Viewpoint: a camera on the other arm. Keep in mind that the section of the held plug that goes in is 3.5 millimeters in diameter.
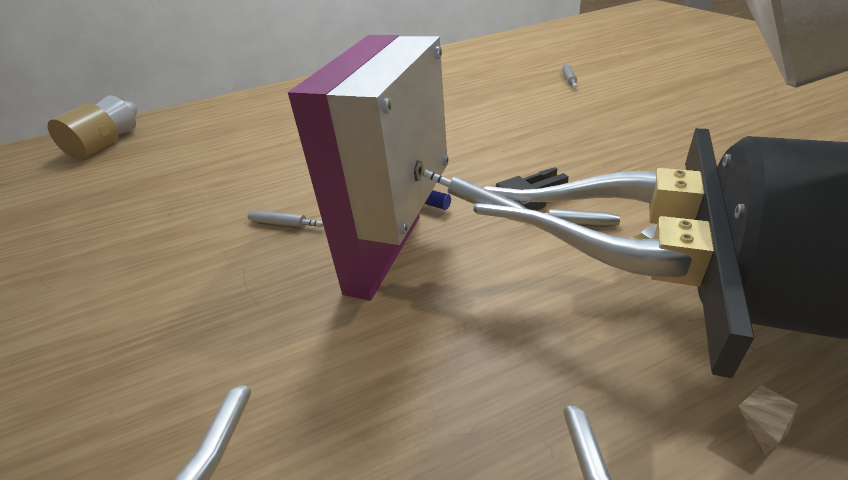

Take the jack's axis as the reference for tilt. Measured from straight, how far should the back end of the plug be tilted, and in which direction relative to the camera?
5°, toward the camera
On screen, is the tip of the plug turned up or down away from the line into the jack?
up
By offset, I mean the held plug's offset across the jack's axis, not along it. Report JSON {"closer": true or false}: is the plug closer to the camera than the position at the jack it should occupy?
{"closer": false}
